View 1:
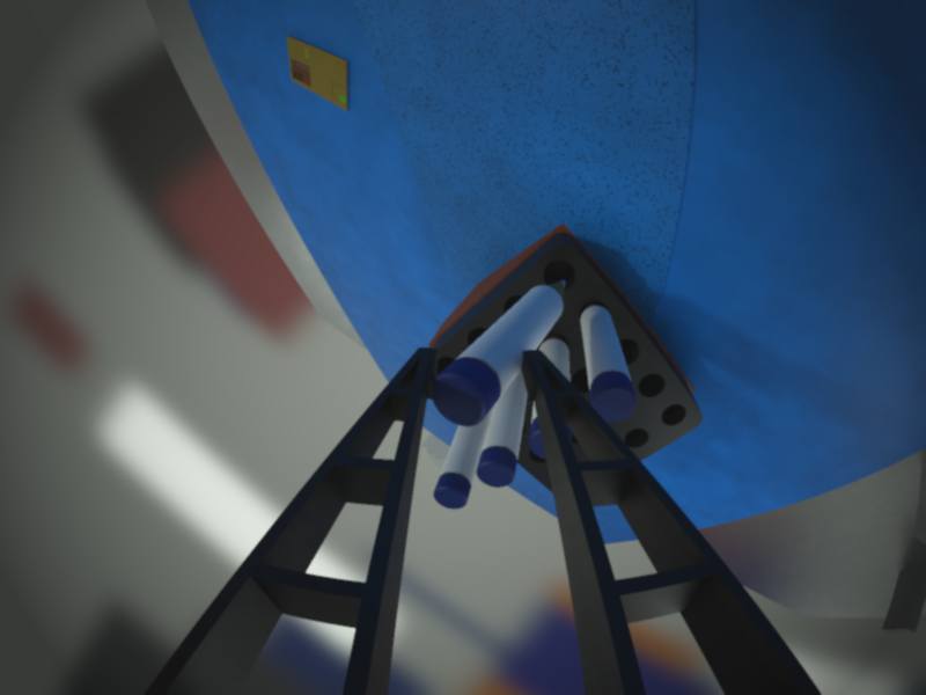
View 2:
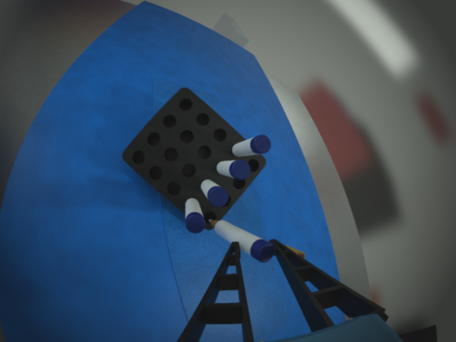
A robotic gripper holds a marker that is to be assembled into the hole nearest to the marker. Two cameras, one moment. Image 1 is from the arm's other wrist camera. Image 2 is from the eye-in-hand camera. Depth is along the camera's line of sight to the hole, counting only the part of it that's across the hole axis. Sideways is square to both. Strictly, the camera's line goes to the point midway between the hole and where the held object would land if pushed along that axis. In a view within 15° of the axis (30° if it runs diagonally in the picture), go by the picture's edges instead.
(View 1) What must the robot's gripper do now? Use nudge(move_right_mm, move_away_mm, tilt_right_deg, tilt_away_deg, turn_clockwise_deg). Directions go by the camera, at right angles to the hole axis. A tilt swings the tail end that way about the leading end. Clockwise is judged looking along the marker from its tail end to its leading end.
nudge(-2.2, -0.4, 16, 2, 0)
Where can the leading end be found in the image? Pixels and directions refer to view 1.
(563, 282)
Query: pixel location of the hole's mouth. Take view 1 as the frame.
(559, 275)
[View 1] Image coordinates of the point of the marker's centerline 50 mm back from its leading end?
(536, 312)
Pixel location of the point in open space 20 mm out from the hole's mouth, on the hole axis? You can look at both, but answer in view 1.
(560, 285)
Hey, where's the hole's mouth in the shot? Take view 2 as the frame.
(209, 217)
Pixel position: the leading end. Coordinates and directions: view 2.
(209, 220)
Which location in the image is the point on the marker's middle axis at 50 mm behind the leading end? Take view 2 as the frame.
(225, 230)
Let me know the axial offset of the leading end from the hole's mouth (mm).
12.1 mm
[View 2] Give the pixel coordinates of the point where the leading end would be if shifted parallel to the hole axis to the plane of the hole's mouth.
(208, 217)
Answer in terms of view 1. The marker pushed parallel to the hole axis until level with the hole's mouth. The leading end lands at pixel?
(563, 276)
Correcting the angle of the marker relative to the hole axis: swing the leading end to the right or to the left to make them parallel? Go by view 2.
right
